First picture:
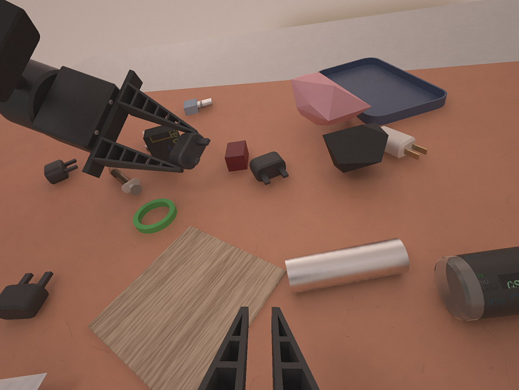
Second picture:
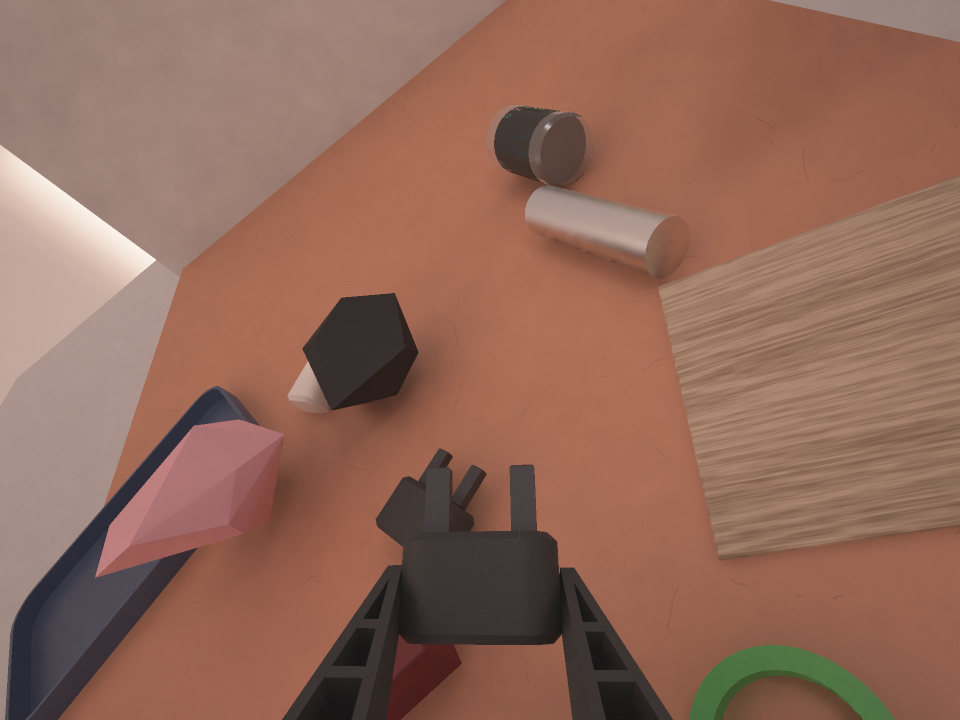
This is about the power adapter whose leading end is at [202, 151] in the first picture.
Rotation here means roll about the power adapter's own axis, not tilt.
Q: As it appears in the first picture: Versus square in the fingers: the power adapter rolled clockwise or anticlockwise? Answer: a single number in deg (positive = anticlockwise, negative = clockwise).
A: -7
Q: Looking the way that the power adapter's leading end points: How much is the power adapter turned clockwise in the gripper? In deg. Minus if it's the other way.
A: -7
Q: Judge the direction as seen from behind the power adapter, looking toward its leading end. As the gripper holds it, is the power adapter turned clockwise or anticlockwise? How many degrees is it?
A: 7° anticlockwise
